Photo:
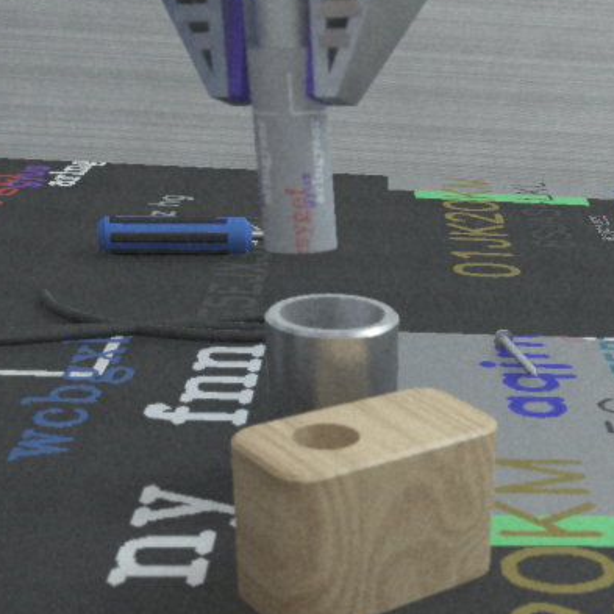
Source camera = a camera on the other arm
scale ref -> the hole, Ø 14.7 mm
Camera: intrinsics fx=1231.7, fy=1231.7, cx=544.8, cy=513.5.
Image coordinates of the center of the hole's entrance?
(326, 436)

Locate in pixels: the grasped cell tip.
(301, 249)

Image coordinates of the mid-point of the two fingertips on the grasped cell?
(282, 101)

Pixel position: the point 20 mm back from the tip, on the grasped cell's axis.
(292, 146)

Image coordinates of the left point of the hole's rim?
(291, 436)

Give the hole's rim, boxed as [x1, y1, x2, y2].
[292, 423, 360, 450]

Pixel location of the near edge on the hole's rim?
(326, 450)

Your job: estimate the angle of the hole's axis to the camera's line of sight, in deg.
66°

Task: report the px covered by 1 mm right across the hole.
4.6

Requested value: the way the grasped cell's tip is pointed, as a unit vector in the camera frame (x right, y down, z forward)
[0.01, 0.94, 0.34]

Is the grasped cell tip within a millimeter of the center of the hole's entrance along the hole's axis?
No

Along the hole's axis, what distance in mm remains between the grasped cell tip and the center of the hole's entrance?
42 mm

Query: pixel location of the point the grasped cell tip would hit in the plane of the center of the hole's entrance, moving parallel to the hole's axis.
(305, 441)

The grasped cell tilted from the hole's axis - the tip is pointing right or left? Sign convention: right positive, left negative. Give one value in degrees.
+3

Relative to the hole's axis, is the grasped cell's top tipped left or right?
Left

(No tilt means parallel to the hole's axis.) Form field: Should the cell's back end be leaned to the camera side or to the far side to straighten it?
The back end should be leaned 8° to the camera side.

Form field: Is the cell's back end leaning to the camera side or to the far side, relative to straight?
The back end leans 8° to the far side.

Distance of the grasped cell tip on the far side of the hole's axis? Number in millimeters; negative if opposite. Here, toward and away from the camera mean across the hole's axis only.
-3

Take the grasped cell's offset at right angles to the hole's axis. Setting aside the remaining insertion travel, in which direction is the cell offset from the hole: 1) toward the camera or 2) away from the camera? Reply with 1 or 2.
1

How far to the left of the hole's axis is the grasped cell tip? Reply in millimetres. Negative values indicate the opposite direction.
+5

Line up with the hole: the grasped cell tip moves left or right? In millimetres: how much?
Right, 5 mm
